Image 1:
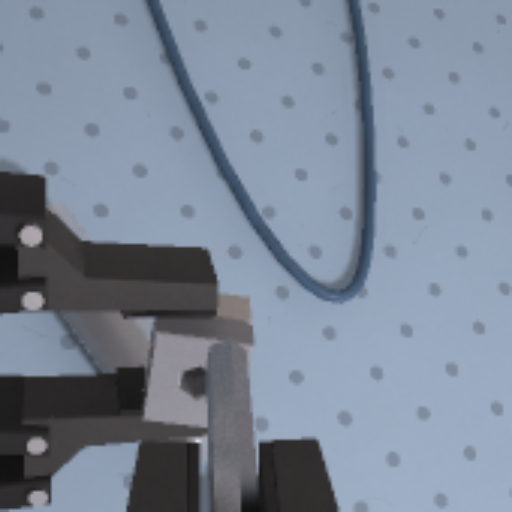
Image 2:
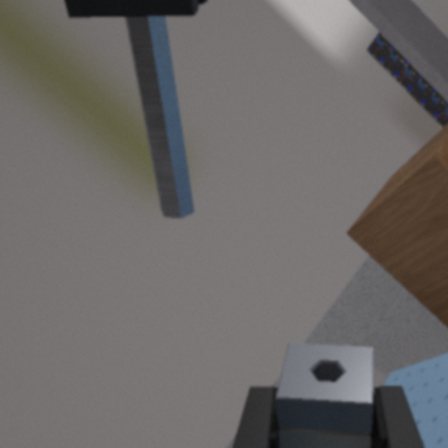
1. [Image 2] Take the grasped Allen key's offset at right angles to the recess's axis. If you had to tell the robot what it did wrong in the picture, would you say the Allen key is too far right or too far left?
I'd say it's too far left.

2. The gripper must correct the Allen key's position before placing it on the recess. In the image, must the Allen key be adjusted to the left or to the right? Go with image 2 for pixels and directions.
To the right

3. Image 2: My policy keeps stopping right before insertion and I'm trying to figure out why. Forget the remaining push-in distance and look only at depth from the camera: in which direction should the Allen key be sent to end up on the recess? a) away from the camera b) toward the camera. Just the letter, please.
b
